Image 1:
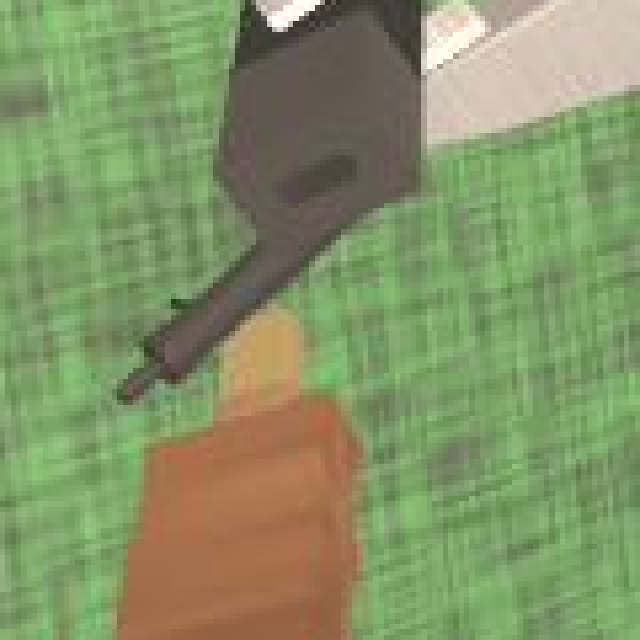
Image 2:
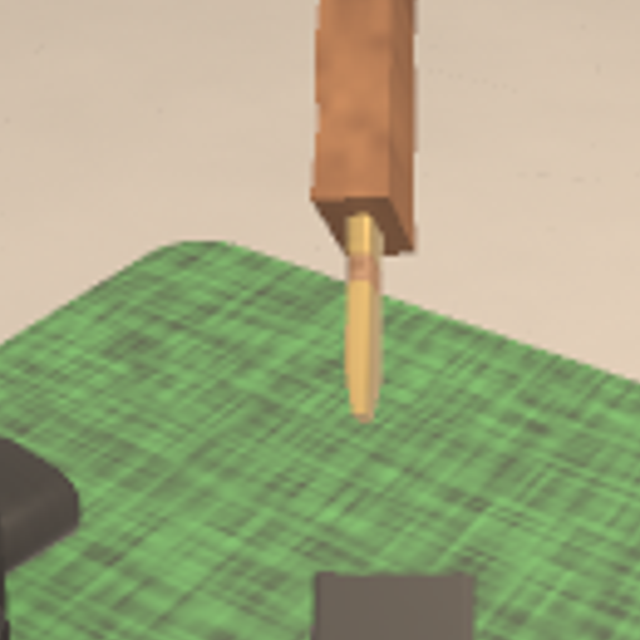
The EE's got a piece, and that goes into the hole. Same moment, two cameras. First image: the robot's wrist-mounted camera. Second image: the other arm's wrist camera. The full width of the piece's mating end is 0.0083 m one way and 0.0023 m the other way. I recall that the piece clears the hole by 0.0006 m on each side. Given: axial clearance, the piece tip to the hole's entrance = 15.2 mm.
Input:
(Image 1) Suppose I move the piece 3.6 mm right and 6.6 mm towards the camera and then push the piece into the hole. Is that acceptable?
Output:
No. Turn the piece 8.1 deg counterclockwise, as seen from its rear end. Then make that move, and guide it straight in.
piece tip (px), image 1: (267,317)
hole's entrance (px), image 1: (317,179)
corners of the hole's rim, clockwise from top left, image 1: (270,186), (346,149), (364,173), (288,209)
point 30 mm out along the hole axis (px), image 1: (300,371)
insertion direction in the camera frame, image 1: [0.10, -0.47, 0.88]
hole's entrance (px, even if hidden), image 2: (394,583)
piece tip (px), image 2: (362,417)
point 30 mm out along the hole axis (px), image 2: (397,239)
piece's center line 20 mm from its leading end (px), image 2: (366,207)
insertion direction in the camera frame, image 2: [-0.01, 0.94, -0.33]
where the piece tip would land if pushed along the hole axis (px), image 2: (359,590)
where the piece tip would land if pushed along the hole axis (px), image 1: (277,226)

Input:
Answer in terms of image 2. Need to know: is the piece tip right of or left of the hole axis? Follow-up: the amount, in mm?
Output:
3.0 mm left

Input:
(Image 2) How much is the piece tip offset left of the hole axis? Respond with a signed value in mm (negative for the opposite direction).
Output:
3.0
